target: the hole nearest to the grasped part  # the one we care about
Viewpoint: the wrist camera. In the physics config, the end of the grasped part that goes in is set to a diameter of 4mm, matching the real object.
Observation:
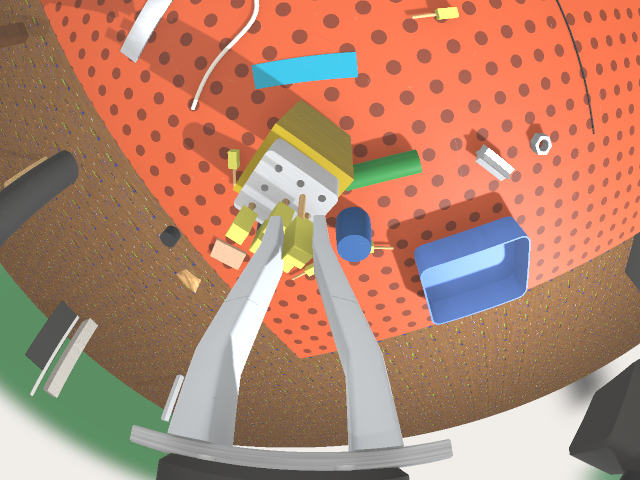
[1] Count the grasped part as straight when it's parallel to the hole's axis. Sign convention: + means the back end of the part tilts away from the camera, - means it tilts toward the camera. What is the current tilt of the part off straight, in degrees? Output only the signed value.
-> +6

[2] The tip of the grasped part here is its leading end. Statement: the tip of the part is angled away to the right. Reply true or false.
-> false

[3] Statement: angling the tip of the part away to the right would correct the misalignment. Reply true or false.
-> true

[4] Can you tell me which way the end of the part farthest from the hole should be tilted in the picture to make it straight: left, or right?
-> Left

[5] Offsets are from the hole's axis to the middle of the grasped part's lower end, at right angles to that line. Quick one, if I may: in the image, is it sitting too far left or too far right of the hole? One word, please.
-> right

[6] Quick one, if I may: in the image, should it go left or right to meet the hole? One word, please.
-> left

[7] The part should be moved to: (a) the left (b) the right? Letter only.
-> a

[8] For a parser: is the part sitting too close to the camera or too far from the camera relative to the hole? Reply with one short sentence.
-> It is too far from the camera.

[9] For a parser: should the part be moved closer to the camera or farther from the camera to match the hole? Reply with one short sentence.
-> It should be moved closer to the camera.
